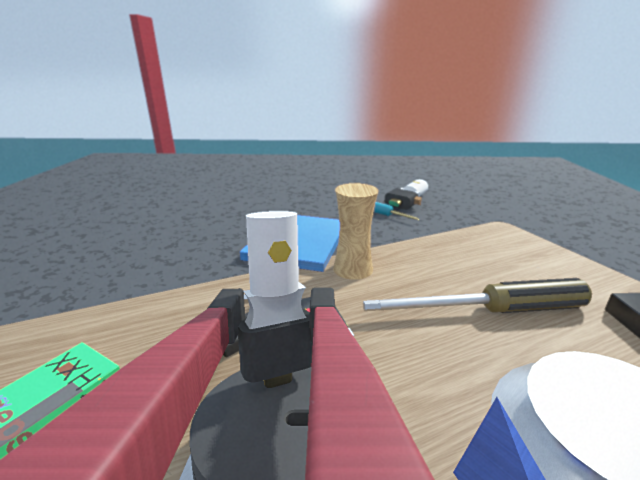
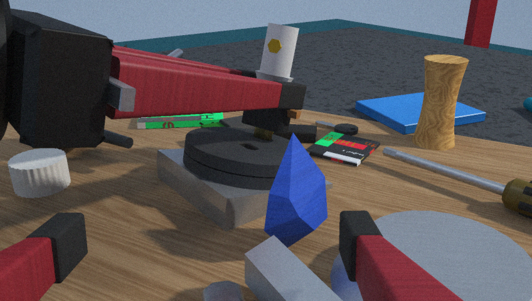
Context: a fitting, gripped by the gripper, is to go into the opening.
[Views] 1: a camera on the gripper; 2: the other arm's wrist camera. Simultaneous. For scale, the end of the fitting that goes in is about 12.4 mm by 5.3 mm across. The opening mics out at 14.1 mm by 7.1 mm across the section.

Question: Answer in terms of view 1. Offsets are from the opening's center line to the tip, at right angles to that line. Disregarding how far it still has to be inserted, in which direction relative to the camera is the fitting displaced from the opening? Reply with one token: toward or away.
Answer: away

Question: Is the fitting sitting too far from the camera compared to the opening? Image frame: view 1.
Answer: Yes

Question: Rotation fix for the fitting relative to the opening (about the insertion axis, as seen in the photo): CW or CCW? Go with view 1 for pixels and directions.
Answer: CW

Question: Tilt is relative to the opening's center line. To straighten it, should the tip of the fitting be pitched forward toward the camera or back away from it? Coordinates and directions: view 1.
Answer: The tip should be pitched back away from the camera.

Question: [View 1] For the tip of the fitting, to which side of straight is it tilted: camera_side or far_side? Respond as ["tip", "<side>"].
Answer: ["tip", "camera_side"]

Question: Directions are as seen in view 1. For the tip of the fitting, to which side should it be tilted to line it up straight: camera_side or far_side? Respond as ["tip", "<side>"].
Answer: ["tip", "far_side"]

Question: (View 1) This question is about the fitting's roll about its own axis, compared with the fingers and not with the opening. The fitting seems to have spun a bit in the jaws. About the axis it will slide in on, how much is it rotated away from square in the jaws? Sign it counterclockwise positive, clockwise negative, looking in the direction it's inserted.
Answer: 26°

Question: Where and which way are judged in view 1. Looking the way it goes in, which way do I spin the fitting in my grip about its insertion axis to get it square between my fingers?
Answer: Clockwise

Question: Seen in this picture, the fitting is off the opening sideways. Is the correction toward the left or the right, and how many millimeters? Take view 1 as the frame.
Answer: Toward the right, 10 mm
